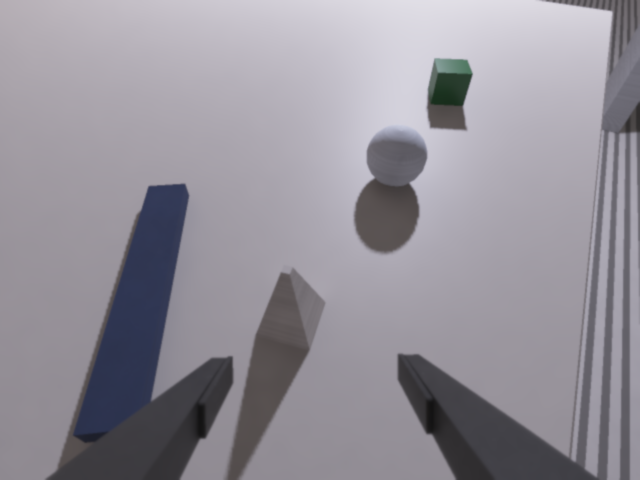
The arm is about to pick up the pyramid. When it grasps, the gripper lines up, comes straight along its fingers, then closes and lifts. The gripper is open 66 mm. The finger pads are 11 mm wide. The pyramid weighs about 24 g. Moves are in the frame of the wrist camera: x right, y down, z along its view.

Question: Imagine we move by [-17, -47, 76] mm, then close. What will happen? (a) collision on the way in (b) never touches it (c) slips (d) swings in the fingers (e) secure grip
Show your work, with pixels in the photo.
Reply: Open fingertips: [233, 248] and [343, 246]
Their height above the table: 46 mm
Way in: clear.
Between the pads: nothing. They close 3 mm to the side of it.
Answer: b
